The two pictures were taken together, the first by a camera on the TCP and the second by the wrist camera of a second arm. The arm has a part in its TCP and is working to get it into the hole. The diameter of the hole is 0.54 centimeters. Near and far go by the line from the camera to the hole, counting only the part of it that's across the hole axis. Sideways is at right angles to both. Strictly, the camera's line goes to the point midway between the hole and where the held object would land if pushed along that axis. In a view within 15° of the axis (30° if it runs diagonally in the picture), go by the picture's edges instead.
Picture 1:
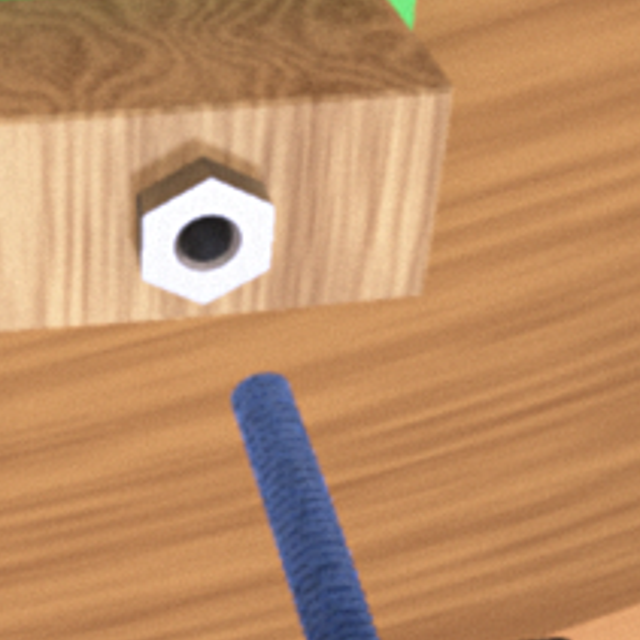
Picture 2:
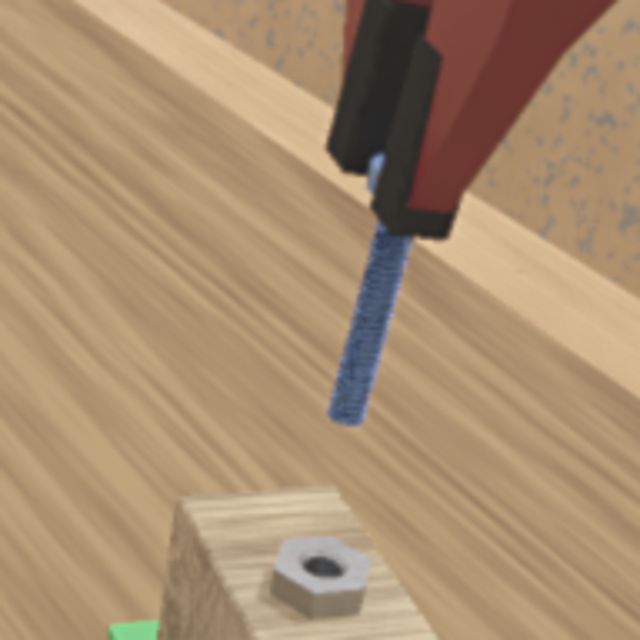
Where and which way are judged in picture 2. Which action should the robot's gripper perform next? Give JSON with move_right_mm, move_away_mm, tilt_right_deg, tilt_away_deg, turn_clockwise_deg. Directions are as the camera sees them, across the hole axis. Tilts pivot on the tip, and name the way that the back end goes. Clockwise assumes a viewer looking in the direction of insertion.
{"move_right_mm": 0.9, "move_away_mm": 0.4, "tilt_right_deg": -4, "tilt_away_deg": -6, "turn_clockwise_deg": 0}
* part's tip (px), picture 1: [259, 391]
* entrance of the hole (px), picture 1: [207, 243]
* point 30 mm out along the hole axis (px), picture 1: [276, 463]
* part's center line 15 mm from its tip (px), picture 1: [309, 538]
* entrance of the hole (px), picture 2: [323, 563]
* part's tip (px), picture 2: [344, 418]
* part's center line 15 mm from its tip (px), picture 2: [373, 310]
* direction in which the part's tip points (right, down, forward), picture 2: [-0.22, 0.88, 0.43]
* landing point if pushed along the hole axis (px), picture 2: [316, 564]
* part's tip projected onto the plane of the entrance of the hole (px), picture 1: [208, 234]
